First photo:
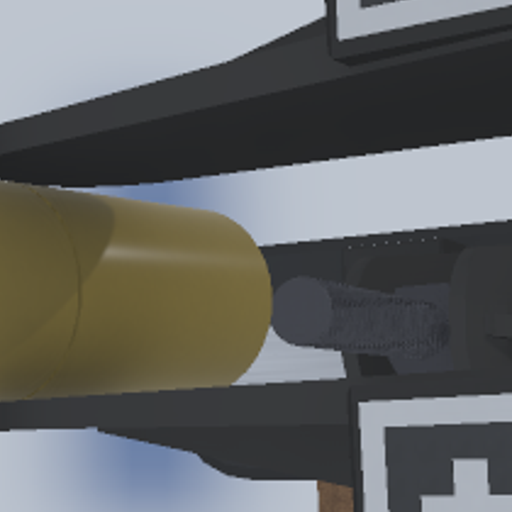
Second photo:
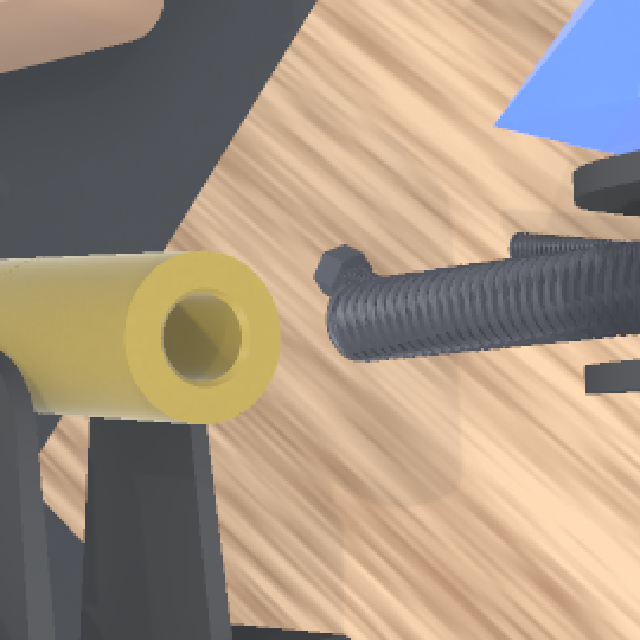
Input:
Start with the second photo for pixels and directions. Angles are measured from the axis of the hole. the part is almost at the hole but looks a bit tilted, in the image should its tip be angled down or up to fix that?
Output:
its tip should be angled up.

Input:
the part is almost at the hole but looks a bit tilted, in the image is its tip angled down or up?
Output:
its tip is angled down.

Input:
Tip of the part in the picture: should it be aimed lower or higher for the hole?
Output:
higher

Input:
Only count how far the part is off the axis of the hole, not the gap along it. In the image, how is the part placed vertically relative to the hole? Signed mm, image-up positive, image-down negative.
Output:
+1.7 mm

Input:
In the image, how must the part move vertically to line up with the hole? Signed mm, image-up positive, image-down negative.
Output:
-1.7 mm

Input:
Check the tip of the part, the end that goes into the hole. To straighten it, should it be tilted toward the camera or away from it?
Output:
Away from it

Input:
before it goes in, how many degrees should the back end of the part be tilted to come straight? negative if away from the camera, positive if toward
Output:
+2°

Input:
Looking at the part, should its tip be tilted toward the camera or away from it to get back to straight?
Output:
away
